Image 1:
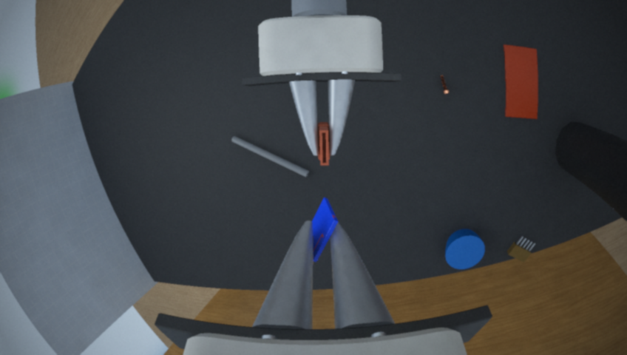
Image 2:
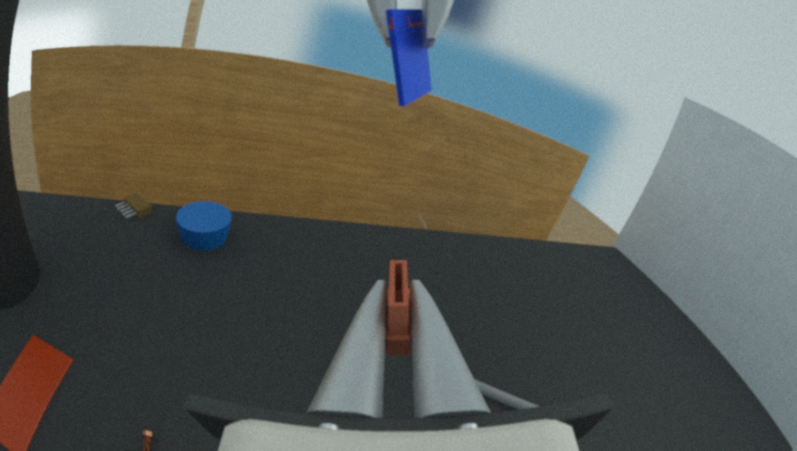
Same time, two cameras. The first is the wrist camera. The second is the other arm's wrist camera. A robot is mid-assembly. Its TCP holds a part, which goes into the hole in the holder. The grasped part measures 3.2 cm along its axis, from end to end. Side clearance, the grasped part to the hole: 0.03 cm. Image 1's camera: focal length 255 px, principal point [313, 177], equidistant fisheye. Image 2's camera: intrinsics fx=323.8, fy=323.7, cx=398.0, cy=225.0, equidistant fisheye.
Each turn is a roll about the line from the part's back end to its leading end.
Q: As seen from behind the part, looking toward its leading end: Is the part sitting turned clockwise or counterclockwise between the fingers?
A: clockwise
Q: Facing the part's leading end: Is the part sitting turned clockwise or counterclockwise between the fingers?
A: counterclockwise
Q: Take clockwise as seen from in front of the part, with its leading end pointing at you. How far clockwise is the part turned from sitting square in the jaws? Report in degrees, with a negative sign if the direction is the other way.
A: -27
